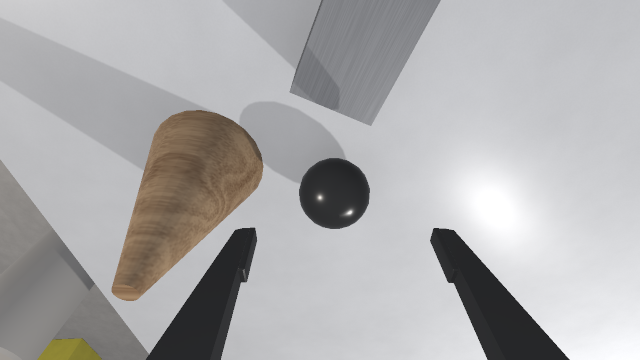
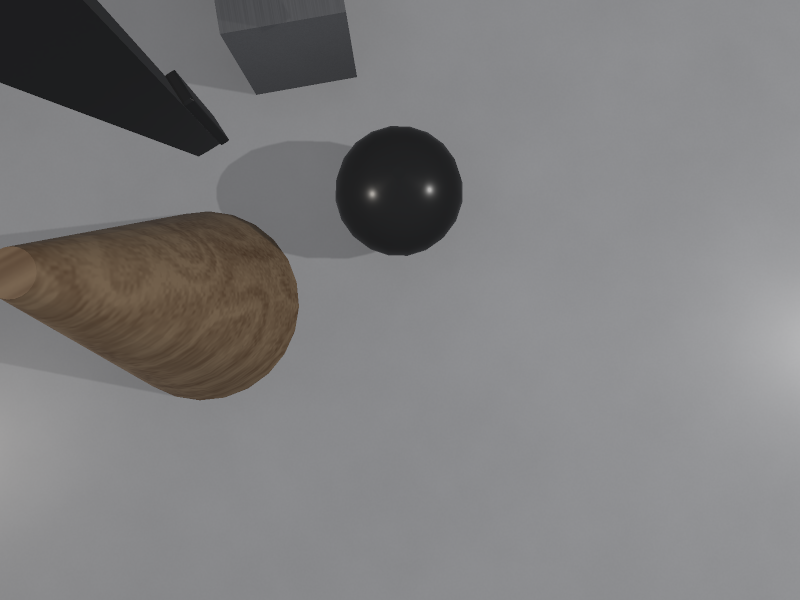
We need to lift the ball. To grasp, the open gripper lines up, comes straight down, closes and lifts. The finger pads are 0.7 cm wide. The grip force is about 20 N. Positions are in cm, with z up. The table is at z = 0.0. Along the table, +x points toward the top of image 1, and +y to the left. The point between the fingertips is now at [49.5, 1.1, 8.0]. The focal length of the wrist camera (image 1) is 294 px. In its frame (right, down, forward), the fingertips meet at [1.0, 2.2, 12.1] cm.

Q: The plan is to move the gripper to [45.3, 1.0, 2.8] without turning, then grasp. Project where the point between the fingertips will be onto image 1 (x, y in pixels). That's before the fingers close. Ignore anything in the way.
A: [337, 224]

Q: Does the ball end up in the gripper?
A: No.

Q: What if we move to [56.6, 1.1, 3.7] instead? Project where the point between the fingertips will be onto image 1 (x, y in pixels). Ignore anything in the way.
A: [344, 27]

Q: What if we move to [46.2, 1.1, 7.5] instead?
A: [340, 276]

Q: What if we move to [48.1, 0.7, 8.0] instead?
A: [352, 256]
